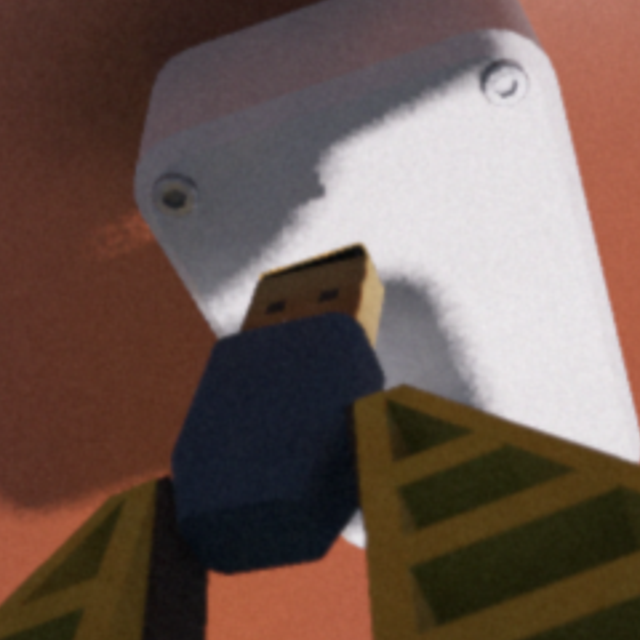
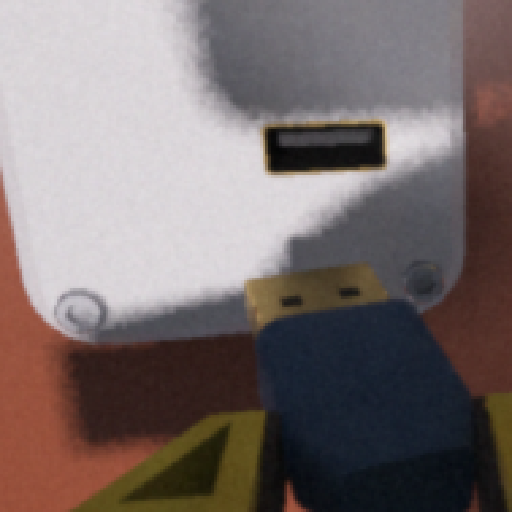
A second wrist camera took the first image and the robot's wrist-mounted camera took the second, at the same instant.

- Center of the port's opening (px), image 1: (318, 275)
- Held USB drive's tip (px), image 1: (320, 285)
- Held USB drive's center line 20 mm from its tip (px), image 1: (283, 425)
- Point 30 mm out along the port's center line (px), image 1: (330, 470)
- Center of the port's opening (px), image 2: (326, 147)
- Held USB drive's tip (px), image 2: (308, 289)
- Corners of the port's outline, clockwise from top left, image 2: (263, 127), (383, 122), (385, 167), (267, 173)
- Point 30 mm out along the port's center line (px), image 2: (354, 240)
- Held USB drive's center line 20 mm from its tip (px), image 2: (363, 403)
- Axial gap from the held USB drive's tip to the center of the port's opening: 15.4 mm
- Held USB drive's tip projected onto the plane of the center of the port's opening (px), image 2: (300, 237)
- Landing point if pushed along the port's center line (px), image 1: (314, 199)
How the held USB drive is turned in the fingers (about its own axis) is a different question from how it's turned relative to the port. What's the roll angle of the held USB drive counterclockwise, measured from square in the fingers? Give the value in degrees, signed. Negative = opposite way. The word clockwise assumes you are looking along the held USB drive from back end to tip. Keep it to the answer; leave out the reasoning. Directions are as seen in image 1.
-1
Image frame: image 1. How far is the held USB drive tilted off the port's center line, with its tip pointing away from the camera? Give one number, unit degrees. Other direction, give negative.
3
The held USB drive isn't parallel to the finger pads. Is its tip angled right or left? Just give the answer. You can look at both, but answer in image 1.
Right
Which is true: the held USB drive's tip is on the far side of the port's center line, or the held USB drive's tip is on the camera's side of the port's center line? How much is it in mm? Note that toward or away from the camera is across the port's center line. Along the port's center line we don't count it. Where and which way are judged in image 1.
10.6 mm to the camera's side
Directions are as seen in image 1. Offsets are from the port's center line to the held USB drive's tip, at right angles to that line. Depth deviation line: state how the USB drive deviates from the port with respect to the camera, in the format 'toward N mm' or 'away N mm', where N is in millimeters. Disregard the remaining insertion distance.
toward 10.6 mm
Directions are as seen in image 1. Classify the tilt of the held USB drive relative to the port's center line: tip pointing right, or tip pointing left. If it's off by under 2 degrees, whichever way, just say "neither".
Right
